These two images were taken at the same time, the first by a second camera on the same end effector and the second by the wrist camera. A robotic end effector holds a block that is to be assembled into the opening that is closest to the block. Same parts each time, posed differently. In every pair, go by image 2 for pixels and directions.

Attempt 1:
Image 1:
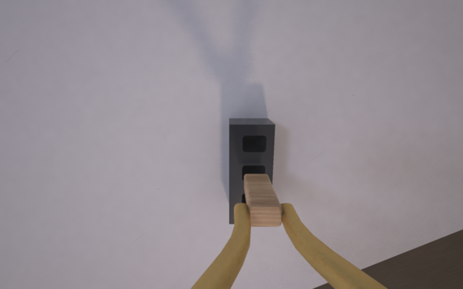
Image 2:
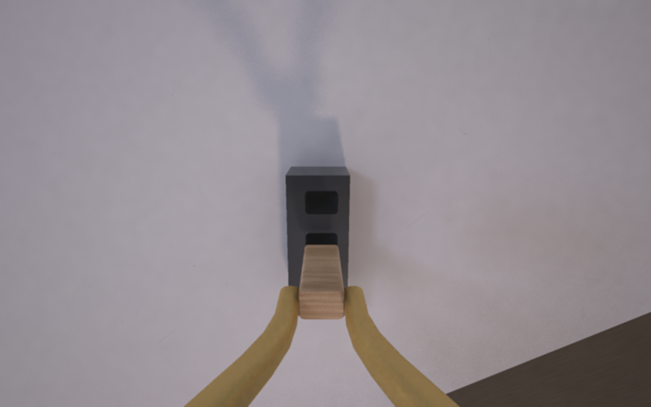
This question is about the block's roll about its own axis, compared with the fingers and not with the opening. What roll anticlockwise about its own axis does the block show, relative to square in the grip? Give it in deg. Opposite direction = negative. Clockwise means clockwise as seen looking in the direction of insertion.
0
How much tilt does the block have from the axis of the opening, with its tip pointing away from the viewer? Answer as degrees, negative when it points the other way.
0

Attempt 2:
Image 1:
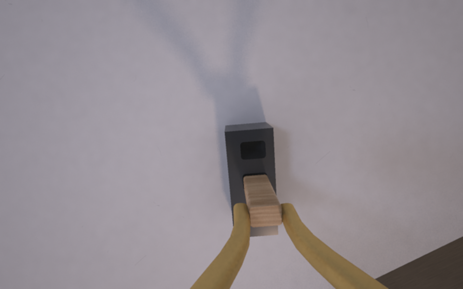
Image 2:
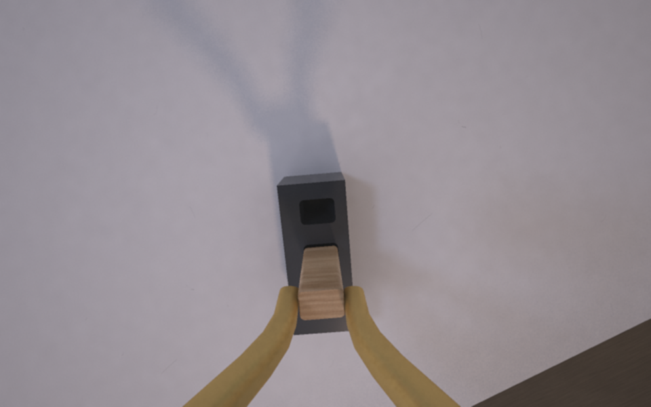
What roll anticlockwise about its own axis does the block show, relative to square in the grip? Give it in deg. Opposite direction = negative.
+5
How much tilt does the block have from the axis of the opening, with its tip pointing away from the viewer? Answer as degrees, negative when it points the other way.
0

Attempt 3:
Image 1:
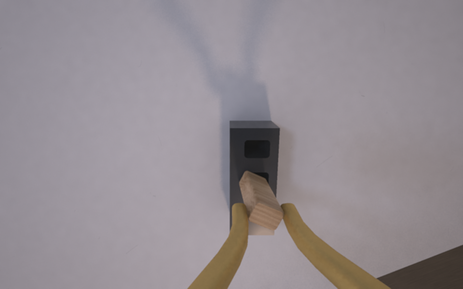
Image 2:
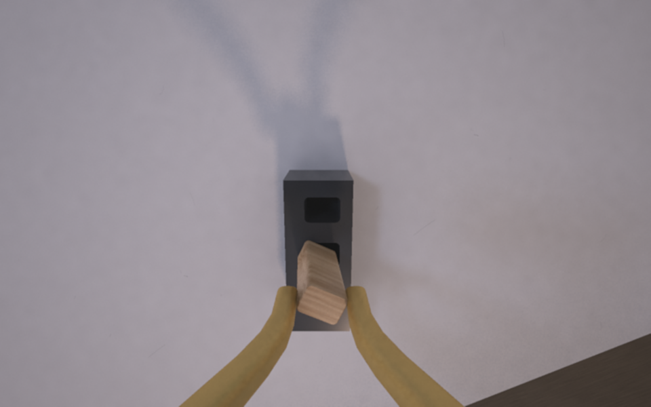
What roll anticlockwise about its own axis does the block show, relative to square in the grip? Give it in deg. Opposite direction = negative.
-26
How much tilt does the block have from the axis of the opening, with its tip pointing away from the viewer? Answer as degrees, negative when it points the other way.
0
